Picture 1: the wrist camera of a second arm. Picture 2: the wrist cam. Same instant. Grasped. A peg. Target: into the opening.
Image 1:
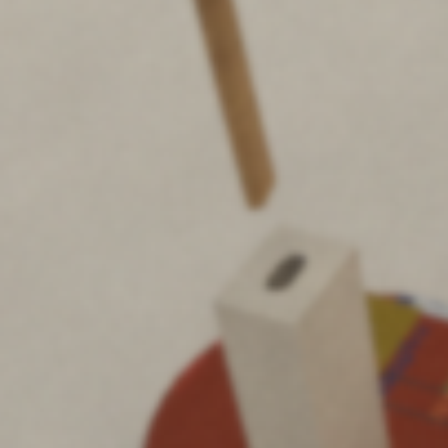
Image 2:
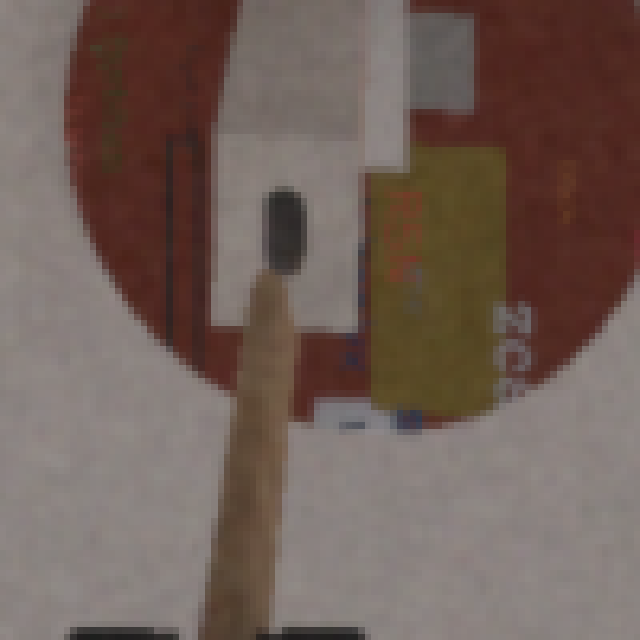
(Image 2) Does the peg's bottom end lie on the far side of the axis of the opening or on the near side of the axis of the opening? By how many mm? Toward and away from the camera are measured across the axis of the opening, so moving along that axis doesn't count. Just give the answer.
Near side, 2 mm
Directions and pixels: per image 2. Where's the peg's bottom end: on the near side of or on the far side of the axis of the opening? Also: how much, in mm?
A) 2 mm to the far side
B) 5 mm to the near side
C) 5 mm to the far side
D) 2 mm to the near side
D
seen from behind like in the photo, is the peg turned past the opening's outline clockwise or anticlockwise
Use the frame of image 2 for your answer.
anticlockwise
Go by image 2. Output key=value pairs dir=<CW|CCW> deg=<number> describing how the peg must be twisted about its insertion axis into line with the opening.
dir=CW deg=14.4
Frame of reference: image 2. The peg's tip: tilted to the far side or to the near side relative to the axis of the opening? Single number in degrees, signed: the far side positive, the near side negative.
+3.1
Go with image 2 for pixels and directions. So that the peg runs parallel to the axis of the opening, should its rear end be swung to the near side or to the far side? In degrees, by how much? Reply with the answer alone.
Far side, 3.1°
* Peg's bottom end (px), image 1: (261, 192)
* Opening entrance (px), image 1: (285, 272)
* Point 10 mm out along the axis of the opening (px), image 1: (274, 218)
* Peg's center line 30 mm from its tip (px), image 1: (216, 9)
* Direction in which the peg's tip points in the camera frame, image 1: [0.12, 0.70, 0.70]
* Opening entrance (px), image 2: (284, 232)
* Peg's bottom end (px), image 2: (274, 313)
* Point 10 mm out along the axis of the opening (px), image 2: (277, 292)
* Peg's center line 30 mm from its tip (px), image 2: (246, 540)
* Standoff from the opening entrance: 16 mm
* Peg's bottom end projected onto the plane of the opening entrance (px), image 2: (286, 216)
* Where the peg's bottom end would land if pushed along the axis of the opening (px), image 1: (278, 279)
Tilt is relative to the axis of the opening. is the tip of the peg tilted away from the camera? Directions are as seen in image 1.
yes
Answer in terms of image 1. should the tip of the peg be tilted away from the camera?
no
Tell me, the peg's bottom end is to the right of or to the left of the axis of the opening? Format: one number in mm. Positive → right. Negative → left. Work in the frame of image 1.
-1
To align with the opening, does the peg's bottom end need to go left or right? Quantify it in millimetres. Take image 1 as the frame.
Right, 1 mm
